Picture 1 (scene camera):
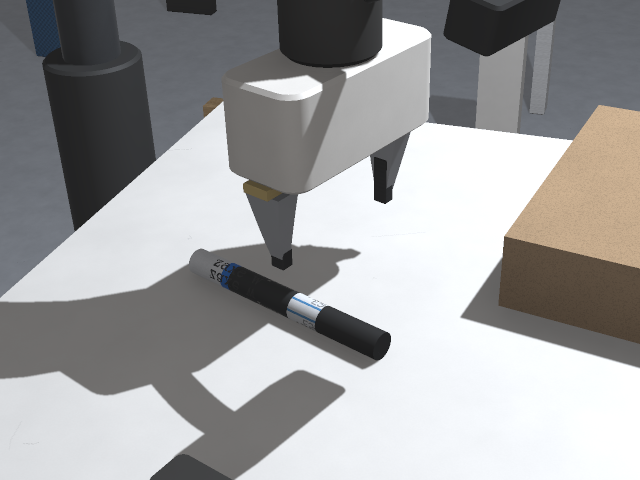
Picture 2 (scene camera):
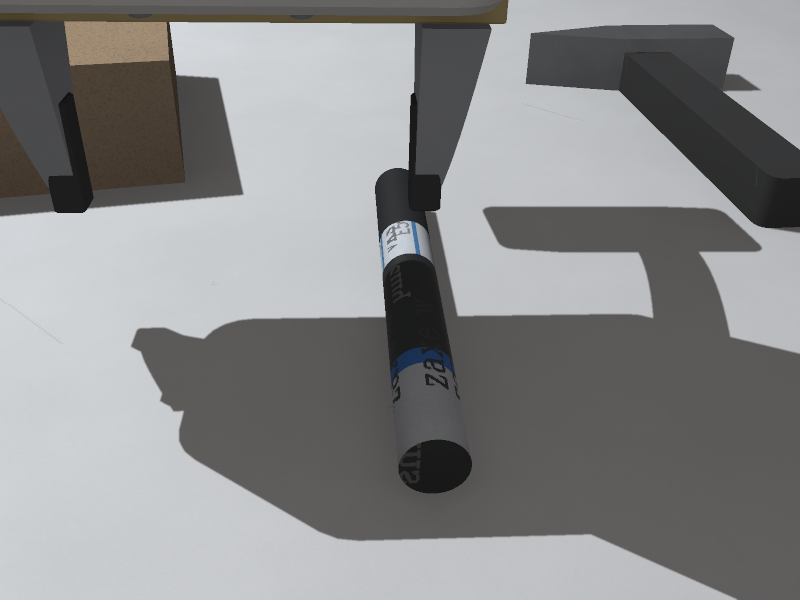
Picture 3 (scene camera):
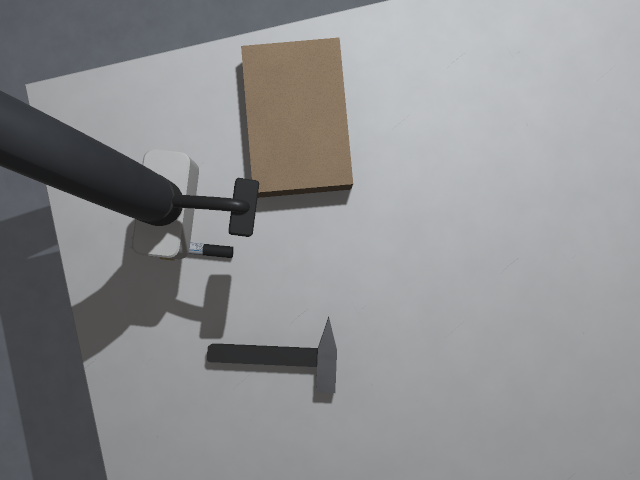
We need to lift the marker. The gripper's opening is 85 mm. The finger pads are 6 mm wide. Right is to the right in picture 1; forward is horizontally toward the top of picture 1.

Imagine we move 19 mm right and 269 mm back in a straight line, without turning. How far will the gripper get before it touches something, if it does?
All the way
